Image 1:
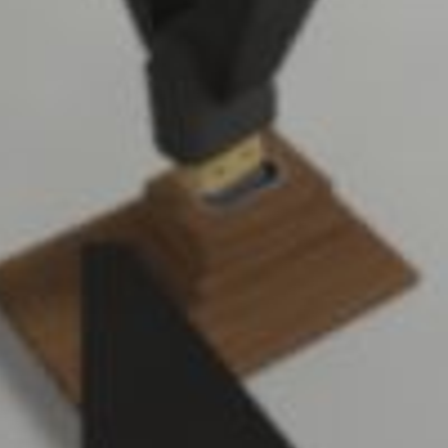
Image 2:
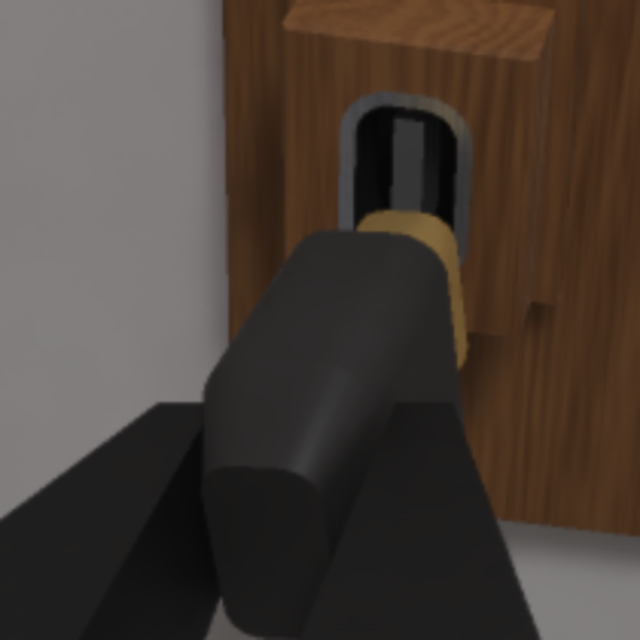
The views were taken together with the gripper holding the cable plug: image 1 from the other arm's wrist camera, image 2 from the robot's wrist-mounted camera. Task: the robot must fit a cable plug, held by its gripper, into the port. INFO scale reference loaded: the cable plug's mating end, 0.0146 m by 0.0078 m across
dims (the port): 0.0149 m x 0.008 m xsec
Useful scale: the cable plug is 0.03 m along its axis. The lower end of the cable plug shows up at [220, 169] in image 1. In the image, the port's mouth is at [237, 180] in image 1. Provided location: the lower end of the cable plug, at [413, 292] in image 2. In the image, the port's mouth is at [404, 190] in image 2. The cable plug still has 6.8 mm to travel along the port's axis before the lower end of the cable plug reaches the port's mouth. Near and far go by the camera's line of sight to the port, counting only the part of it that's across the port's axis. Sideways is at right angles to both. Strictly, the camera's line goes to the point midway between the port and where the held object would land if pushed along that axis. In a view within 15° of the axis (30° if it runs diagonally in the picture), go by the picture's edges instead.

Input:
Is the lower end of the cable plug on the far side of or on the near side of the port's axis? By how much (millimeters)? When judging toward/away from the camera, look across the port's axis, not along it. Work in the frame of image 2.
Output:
3.9 mm to the far side
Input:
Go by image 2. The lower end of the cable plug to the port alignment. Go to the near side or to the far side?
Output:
Near side
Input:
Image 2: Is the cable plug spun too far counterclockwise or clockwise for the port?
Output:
Counterclockwise
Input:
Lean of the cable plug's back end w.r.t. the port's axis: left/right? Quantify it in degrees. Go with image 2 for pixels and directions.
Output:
3.7° left
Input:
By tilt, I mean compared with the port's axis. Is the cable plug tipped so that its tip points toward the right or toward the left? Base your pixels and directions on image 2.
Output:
Its tip points toward the right.
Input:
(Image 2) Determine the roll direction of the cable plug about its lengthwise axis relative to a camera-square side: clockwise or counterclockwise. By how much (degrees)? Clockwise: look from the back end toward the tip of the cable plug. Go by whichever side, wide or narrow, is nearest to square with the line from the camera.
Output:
28.9° counterclockwise
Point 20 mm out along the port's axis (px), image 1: [233, 90]
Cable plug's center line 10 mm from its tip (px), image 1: [215, 121]
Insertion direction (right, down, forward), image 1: [0.10, 0.81, 0.57]
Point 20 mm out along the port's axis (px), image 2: [338, 336]
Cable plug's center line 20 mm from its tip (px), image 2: [326, 454]
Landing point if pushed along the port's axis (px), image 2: [432, 245]
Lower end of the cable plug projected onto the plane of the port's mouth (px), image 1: [221, 199]
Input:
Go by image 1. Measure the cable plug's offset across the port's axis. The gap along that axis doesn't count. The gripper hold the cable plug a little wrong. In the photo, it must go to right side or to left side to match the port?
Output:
Right side
